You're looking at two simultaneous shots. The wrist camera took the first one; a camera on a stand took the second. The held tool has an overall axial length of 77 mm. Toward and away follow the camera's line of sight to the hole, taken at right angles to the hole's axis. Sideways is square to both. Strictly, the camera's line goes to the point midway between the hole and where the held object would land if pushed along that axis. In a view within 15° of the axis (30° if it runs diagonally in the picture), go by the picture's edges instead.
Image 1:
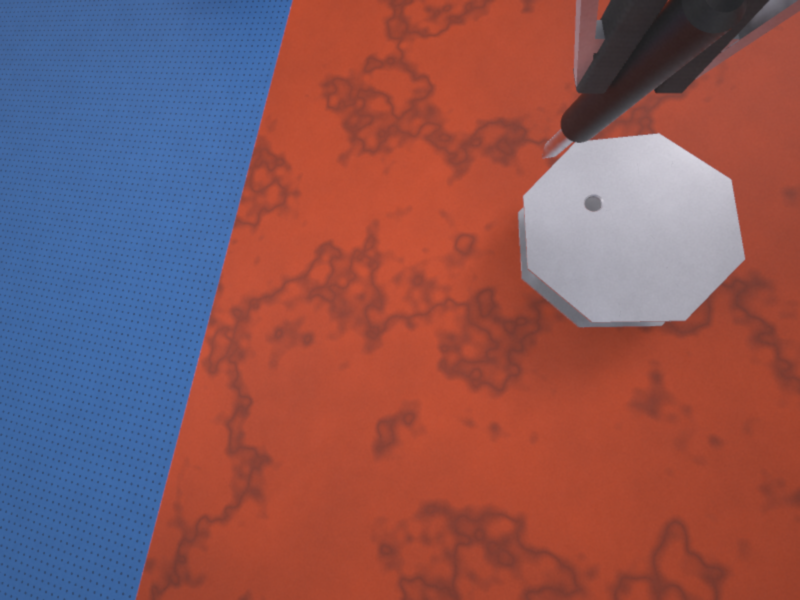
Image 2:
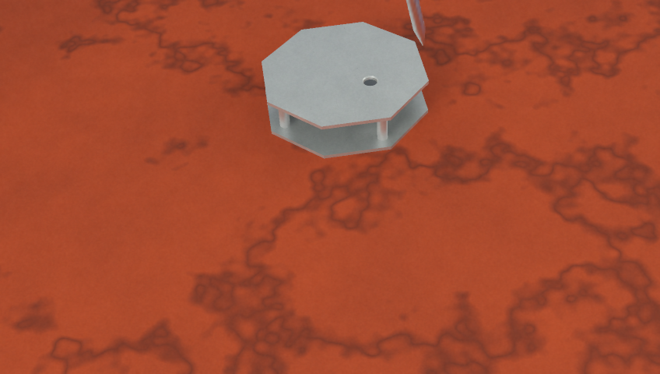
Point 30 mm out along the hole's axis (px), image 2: (368, 28)
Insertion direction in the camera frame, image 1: [0.19, 0.18, 0.97]
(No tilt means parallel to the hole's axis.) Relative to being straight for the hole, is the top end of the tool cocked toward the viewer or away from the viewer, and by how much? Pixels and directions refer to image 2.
Away from the viewer, 10°
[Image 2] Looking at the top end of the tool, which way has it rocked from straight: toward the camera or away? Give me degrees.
Away from the camera, 10°
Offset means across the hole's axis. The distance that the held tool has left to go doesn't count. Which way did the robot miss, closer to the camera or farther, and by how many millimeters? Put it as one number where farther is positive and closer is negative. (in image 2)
-5 mm
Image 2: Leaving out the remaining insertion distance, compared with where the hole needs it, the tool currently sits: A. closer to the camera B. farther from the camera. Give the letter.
A
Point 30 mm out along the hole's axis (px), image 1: (622, 165)
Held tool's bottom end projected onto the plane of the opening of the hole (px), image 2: (422, 86)
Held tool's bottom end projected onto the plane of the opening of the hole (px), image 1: (532, 187)
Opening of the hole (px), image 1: (593, 203)
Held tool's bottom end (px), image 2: (423, 45)
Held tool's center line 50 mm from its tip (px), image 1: (625, 81)
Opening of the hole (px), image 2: (370, 80)
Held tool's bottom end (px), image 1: (542, 157)
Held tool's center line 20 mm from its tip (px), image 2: (413, 5)
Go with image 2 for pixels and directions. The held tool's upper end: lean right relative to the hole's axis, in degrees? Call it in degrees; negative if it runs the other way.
-13
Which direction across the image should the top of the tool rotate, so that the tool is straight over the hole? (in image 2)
Right
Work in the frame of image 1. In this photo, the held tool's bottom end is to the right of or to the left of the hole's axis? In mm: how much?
Left, 25 mm
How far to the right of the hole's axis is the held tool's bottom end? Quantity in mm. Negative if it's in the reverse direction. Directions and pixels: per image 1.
-25
